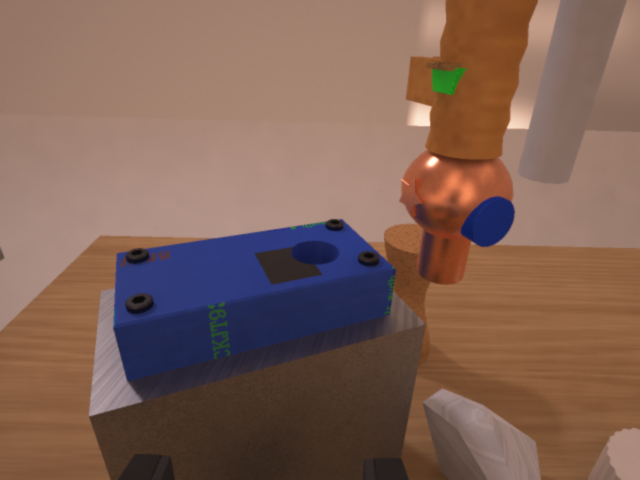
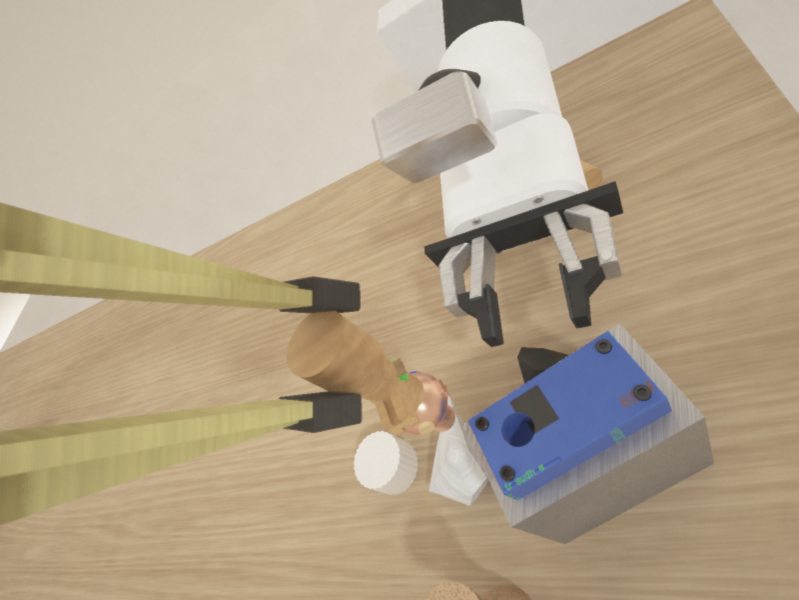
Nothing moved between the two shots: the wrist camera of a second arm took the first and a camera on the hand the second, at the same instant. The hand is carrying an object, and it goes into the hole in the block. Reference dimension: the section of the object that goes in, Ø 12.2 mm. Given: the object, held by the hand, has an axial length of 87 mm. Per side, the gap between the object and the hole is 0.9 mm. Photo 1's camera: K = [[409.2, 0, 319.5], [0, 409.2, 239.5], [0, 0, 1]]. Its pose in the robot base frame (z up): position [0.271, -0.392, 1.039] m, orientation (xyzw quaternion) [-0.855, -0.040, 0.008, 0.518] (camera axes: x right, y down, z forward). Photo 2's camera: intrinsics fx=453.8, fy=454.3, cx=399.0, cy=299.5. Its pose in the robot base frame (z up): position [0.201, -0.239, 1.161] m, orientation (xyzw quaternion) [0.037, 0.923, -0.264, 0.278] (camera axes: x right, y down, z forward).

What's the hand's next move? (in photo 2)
Move the object 33 mm right and 10 mm down in the image. Then slide it straight in.
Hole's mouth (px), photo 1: (315, 252)
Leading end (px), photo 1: (439, 272)
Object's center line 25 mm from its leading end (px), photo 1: (456, 182)
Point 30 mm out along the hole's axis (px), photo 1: (317, 147)
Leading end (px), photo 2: (443, 418)
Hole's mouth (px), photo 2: (517, 429)
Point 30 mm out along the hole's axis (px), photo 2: (488, 407)
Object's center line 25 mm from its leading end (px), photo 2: (415, 401)
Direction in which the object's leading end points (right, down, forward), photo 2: [0.53, 0.46, 0.71]
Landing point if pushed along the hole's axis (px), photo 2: (444, 418)
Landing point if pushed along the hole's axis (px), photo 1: (439, 273)
